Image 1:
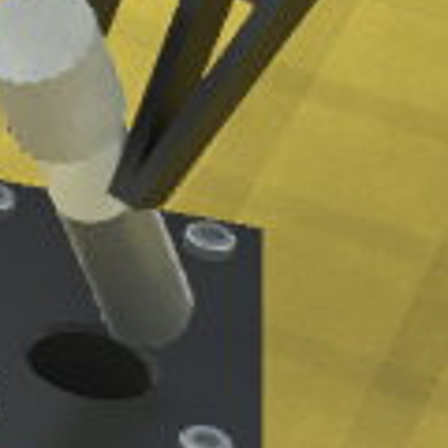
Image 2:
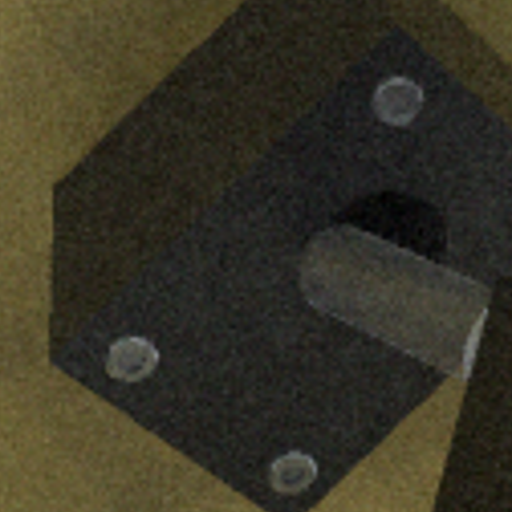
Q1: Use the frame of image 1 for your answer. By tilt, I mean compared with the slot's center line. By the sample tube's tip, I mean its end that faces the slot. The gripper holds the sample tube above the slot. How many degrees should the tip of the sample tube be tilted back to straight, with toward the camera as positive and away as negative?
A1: +29°
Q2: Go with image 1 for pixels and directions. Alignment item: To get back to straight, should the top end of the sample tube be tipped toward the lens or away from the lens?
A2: The top end should be tipped 29° away from the lens.
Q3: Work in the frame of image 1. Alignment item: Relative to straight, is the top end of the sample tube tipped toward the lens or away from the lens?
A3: The top end is tipped 29° toward the lens.
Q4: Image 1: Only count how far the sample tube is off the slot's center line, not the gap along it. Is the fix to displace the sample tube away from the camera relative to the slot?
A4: No
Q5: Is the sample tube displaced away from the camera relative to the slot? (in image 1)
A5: Yes
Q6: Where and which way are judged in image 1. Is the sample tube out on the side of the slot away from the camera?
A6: Yes
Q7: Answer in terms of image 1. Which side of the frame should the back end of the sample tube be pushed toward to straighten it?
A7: Right
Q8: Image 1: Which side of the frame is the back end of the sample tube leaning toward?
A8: Left
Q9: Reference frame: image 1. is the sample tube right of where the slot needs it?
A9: yes
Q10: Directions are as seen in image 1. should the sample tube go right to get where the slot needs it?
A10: no
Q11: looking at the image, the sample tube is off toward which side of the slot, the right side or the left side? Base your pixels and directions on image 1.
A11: the right side
